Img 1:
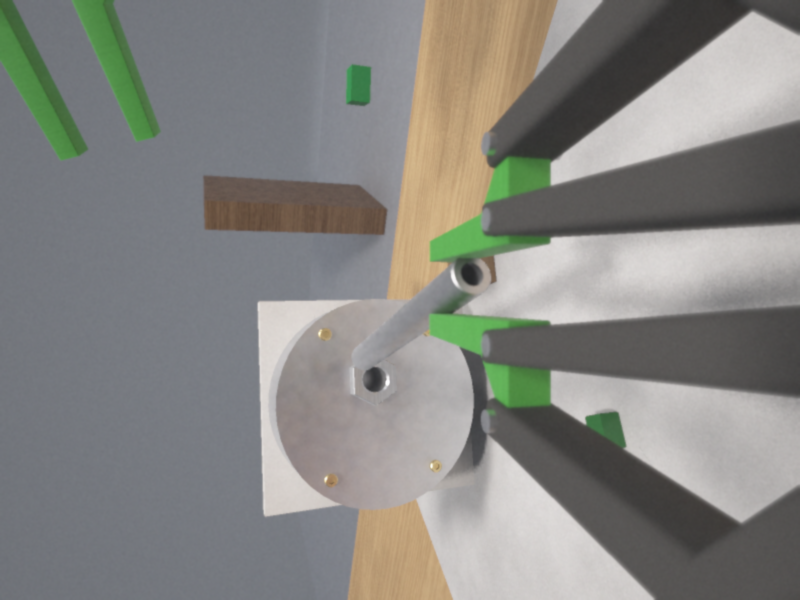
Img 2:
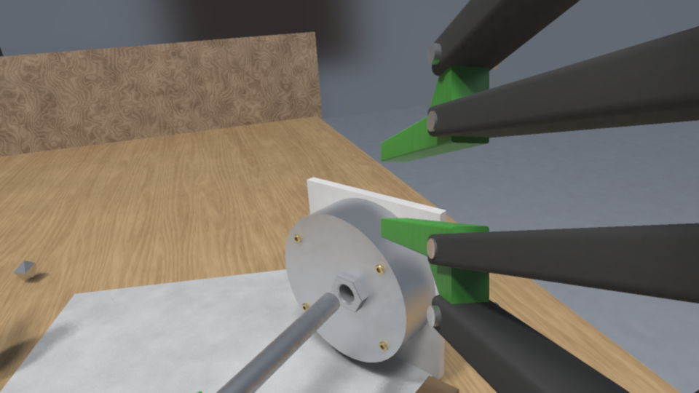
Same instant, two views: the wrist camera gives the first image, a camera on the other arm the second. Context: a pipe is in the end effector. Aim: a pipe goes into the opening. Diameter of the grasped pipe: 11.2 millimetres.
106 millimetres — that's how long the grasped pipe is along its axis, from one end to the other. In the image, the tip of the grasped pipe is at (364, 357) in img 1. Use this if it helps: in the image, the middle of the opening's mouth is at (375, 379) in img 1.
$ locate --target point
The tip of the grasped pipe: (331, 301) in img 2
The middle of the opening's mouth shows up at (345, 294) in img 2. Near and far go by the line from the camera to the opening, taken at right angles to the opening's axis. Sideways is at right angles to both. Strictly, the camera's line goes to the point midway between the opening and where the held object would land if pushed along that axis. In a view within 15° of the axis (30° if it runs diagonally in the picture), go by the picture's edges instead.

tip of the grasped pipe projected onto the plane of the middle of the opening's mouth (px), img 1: (350, 358)
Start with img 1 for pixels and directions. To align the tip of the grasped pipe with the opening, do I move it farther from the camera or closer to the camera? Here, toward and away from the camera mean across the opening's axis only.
farther
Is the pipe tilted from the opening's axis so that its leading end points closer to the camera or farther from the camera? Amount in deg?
1° farther
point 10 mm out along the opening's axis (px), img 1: (381, 379)
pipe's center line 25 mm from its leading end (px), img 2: (304, 327)
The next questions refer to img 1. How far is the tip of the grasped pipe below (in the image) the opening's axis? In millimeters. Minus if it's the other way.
-10.0
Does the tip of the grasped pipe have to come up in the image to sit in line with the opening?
no
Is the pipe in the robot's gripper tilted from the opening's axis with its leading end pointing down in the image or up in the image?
down
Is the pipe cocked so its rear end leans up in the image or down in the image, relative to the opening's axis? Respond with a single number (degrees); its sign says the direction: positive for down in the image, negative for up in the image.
-11
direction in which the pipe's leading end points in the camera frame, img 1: [-0.32, 0.30, 0.90]
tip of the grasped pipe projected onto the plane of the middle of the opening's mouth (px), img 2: (358, 283)
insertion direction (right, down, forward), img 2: [0.65, -0.32, 0.68]
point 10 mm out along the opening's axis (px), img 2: (334, 302)
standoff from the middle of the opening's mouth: 22.7 mm
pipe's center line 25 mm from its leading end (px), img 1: (380, 344)
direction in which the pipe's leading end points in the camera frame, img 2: [0.50, -0.35, 0.79]
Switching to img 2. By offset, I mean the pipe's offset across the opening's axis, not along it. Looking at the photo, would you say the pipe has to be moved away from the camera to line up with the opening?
Yes
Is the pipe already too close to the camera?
Yes
